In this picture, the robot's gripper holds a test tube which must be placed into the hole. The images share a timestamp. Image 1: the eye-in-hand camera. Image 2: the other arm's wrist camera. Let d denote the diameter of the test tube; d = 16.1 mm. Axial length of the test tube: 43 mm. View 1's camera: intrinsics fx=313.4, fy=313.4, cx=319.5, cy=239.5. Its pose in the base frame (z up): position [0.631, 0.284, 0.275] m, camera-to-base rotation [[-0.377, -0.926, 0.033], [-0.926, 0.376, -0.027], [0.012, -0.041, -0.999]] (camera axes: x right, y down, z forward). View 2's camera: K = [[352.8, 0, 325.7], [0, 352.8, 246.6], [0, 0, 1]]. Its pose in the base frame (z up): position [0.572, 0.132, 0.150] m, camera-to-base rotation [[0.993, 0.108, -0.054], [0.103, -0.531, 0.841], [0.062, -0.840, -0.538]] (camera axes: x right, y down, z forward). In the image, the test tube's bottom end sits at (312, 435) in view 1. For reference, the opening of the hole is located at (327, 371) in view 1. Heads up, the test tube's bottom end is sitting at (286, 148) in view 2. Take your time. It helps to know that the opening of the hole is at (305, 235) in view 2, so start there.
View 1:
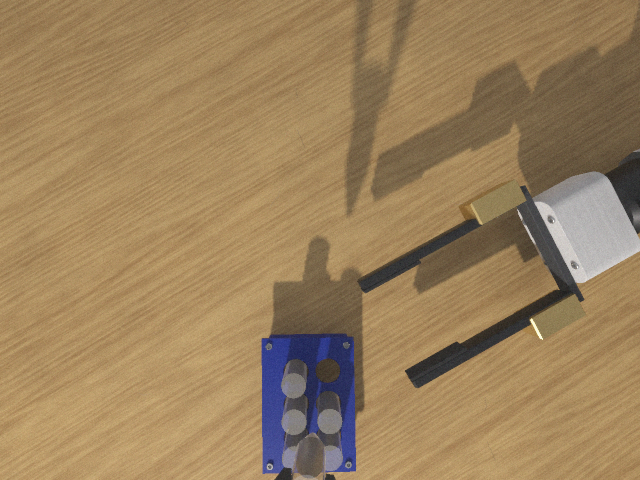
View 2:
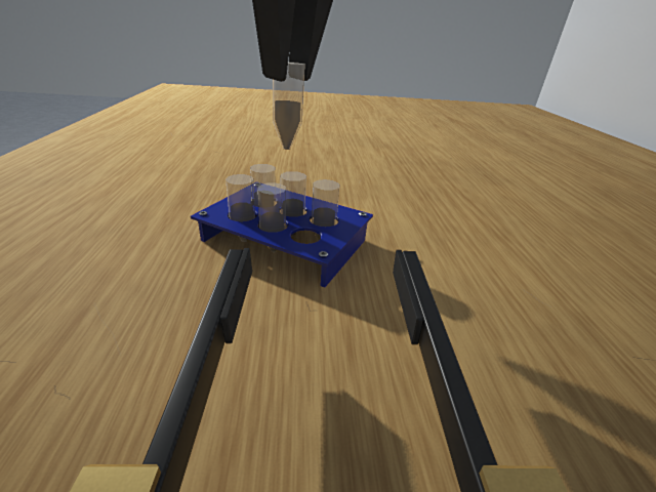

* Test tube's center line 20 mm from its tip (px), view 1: (310, 459)
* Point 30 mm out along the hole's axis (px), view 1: (329, 389)
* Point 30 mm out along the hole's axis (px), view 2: (307, 187)
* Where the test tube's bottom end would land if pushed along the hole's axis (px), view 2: (286, 218)
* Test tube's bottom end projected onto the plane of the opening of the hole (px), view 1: (313, 399)

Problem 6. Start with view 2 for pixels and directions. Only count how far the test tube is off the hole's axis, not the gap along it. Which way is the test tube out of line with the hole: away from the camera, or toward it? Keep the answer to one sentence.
It is out of line away from the camera.

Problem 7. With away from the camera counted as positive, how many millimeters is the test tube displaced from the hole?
19.5 mm

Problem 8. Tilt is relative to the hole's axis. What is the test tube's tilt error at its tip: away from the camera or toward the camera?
The tip is off by 3° toward the camera.

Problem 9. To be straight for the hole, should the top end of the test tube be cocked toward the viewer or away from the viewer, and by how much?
Toward the viewer, 3°

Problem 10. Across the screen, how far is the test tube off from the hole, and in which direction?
11.8 mm to the left

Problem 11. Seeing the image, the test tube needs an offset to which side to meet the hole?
The right

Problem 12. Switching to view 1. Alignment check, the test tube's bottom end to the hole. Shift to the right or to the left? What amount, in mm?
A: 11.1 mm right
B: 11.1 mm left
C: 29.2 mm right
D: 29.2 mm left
A

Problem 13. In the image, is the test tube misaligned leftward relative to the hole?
Yes

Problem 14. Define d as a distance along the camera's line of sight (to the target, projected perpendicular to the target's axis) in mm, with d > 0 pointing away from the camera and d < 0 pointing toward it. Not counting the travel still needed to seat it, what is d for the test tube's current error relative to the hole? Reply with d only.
19.9
